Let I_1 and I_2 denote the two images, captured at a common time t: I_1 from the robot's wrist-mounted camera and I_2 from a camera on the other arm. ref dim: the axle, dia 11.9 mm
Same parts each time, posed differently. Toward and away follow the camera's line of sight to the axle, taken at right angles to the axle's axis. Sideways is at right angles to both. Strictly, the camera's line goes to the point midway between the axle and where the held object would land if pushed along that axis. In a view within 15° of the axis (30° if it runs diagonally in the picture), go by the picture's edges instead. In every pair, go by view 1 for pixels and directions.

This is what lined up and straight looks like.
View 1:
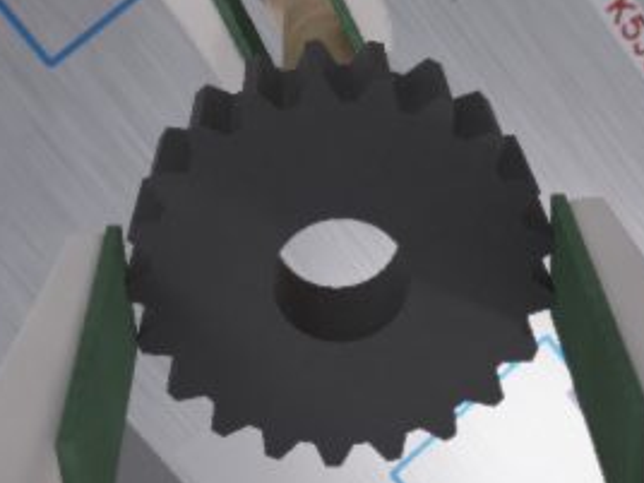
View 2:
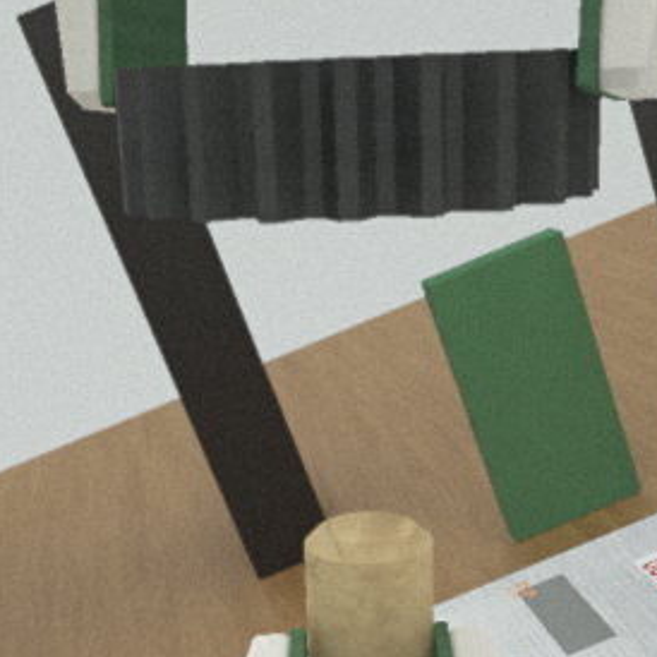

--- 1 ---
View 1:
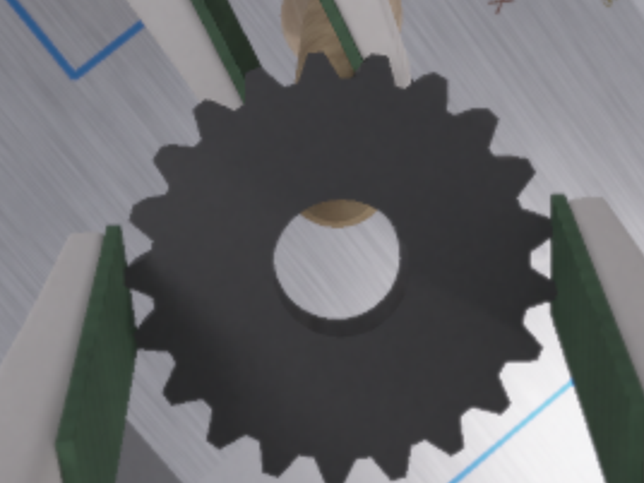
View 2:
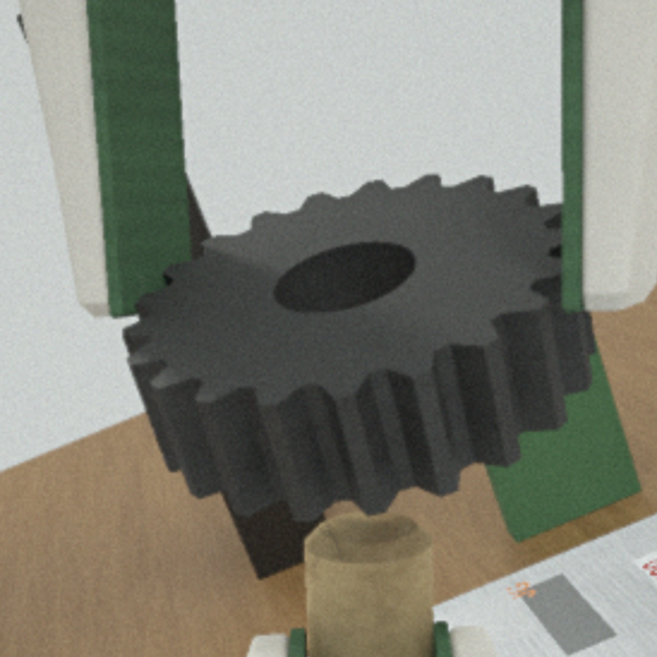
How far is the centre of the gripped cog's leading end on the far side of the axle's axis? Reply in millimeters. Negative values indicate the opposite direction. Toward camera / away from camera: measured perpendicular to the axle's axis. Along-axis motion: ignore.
+2.2
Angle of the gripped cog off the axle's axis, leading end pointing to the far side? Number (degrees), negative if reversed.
+21
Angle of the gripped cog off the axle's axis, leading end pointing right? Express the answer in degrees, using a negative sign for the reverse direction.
-2

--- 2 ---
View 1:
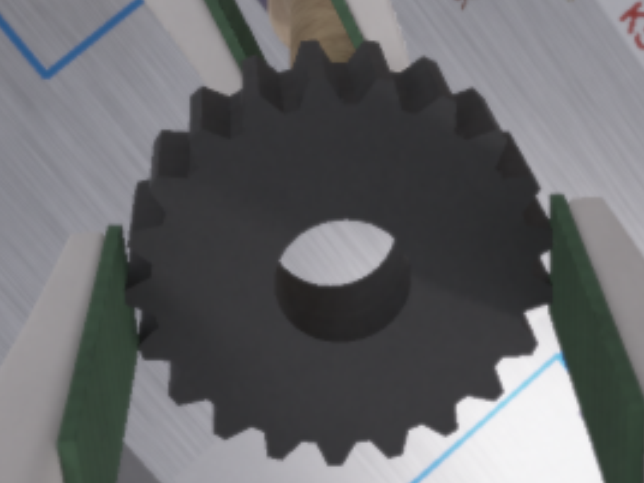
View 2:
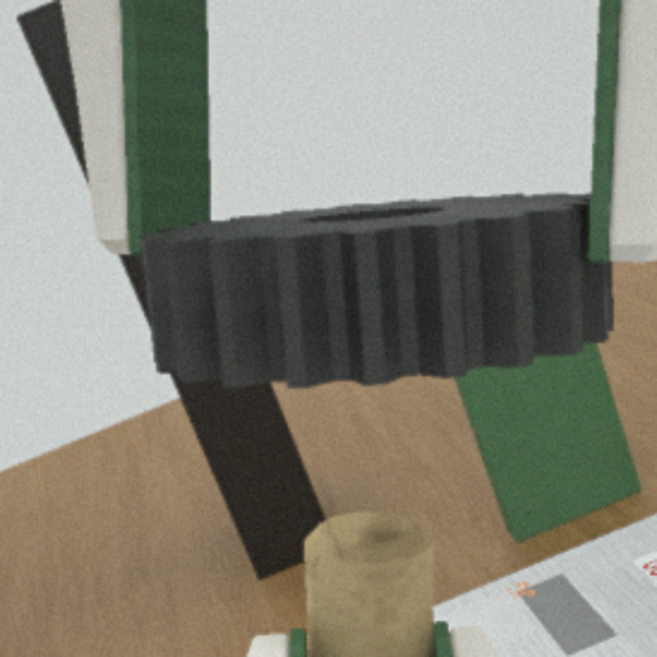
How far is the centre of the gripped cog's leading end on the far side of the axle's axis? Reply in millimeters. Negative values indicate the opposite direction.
+0.5
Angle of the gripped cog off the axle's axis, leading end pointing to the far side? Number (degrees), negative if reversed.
-1
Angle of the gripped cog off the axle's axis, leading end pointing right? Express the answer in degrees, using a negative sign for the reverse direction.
-3

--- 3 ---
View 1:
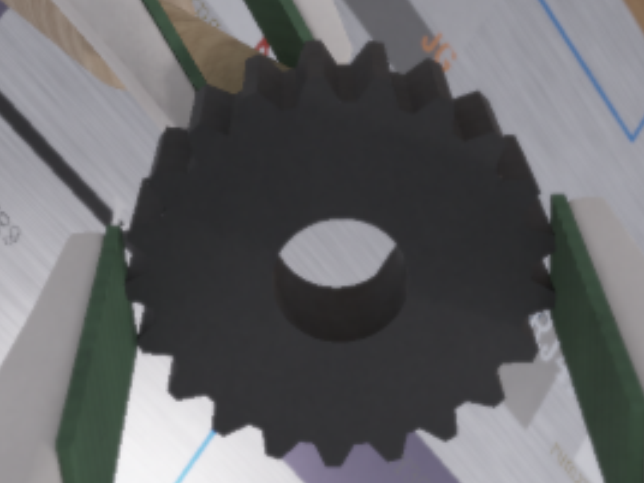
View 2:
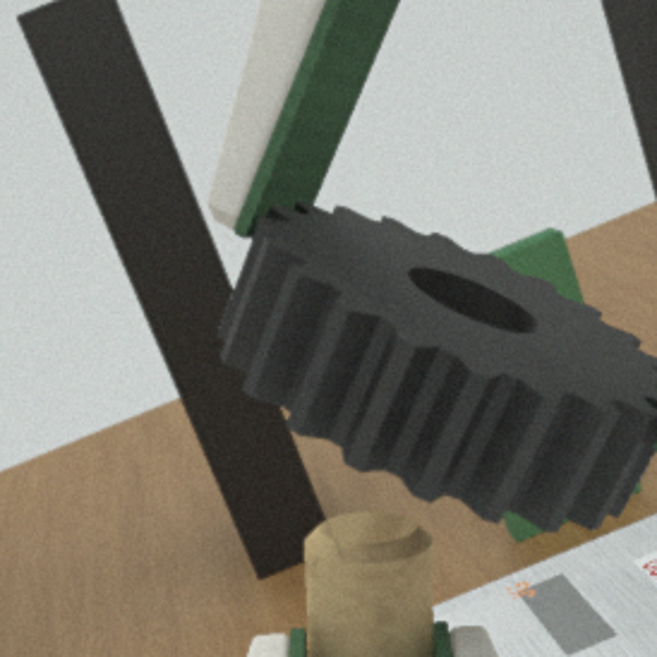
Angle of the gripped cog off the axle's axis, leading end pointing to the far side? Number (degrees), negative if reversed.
+17
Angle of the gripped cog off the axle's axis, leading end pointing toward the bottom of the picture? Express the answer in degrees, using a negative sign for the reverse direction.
-18

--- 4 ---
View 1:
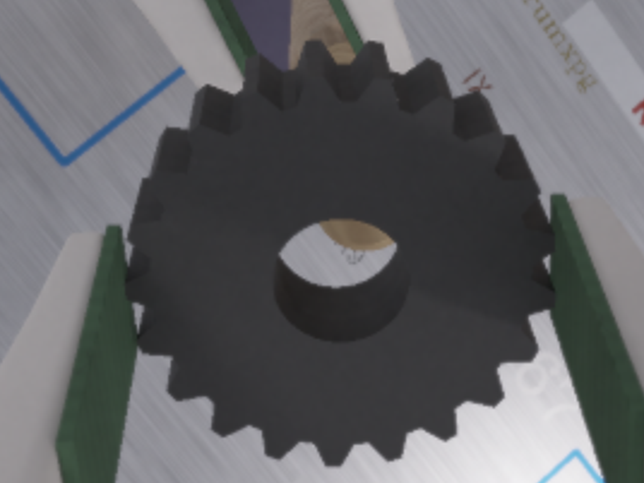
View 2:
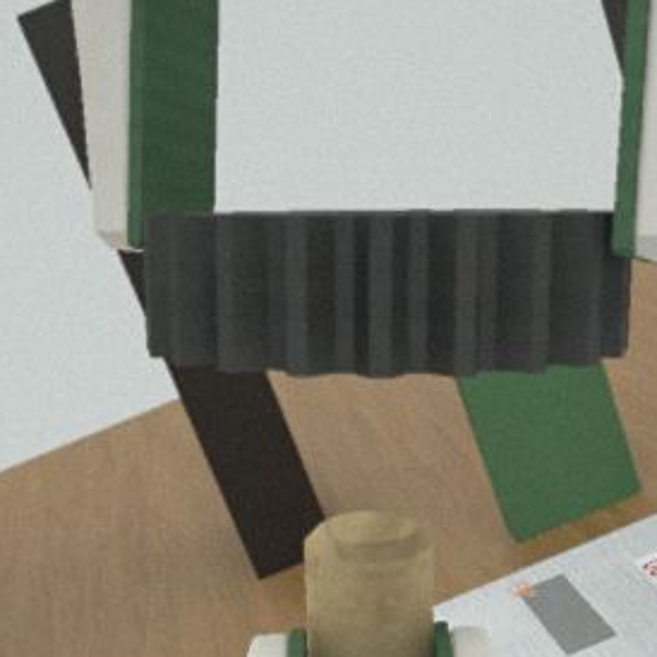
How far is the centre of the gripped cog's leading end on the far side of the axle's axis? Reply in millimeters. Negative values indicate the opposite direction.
-4.1
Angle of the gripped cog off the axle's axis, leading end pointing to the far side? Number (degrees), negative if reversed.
-5
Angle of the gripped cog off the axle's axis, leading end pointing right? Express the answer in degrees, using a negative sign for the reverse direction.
0
